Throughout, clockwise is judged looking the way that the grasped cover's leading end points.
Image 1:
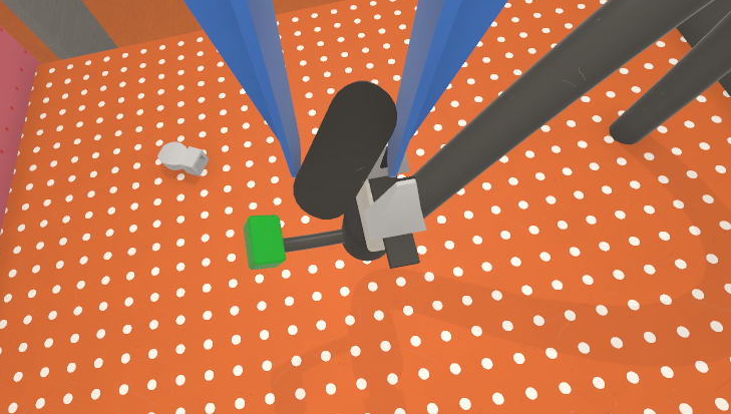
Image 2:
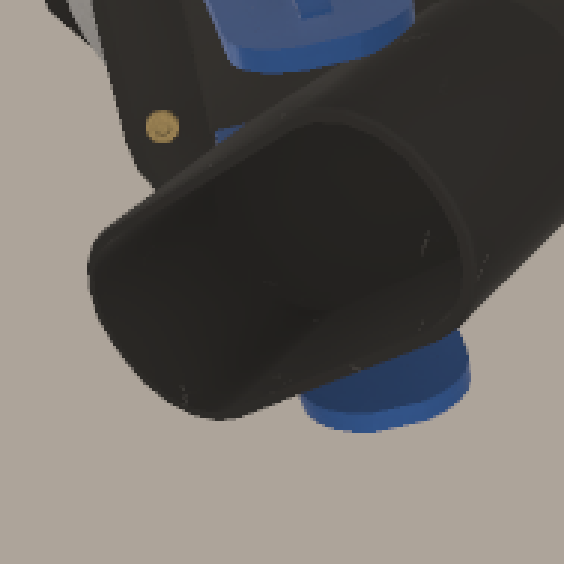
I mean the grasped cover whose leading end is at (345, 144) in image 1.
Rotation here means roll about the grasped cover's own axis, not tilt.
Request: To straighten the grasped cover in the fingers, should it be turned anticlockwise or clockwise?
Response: anticlockwise
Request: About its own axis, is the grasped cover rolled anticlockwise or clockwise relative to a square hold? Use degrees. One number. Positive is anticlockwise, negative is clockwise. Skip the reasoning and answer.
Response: -27
